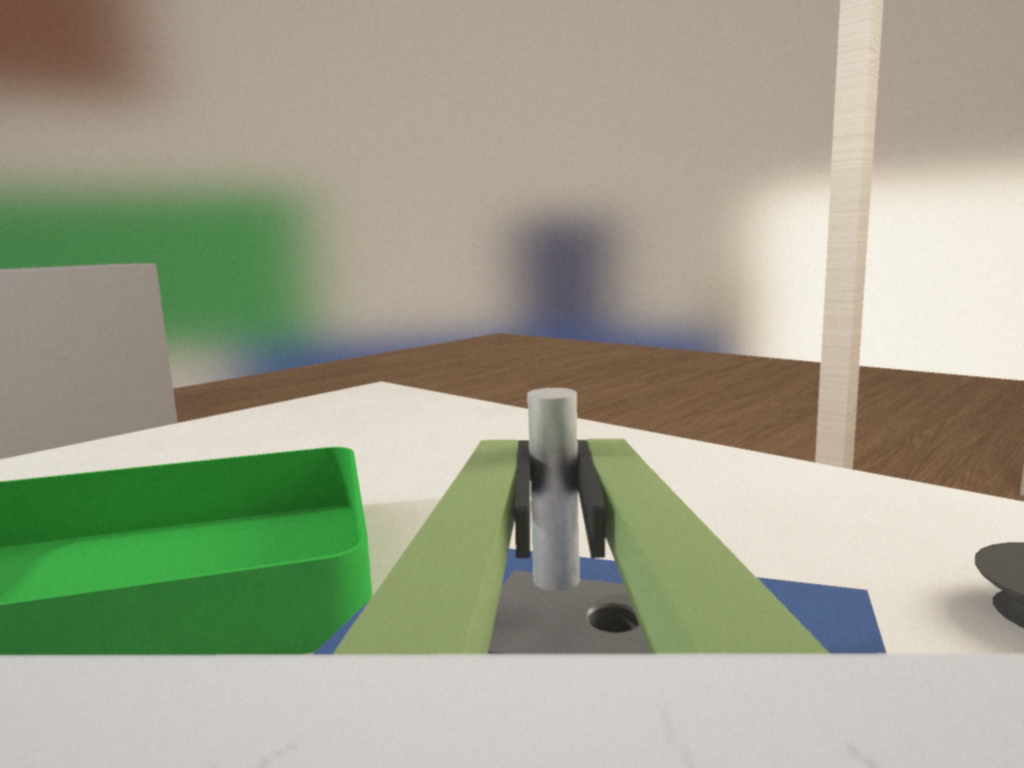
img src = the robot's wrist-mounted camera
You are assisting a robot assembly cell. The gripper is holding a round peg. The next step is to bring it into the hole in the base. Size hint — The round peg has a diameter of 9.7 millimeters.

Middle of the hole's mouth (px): (613, 617)
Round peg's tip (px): (556, 579)
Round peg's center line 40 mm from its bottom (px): (551, 394)
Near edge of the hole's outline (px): (615, 631)
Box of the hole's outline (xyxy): [588, 604, 639, 631]
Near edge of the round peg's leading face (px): (555, 591)
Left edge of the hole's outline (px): (588, 616)
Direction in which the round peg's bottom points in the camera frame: [0.04, 0.98, 0.20]
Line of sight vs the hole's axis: 60°
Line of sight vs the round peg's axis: 63°
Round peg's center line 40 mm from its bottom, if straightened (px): (551, 394)
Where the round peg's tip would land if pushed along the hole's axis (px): (557, 607)
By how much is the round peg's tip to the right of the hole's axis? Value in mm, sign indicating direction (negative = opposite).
-11.8
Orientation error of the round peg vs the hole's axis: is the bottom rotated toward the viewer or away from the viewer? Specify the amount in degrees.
0°
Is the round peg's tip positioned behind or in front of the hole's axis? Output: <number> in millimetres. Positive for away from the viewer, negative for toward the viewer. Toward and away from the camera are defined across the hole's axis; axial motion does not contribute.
+3.6
